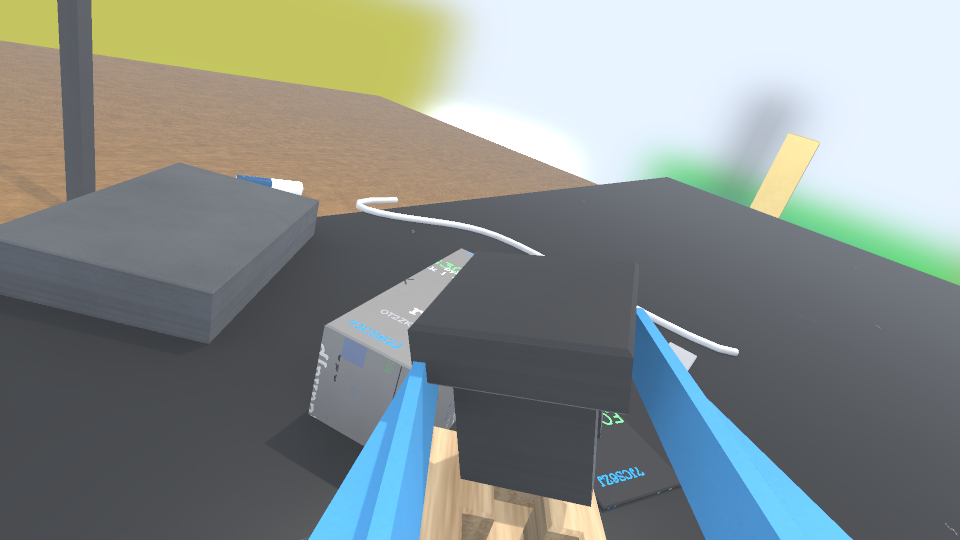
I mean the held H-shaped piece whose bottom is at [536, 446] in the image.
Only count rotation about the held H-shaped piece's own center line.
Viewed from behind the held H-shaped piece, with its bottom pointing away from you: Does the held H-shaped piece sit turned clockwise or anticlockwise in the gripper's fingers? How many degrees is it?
clockwise, 17 deg
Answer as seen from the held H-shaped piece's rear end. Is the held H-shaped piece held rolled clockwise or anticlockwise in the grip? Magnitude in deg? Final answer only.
clockwise, 17 deg
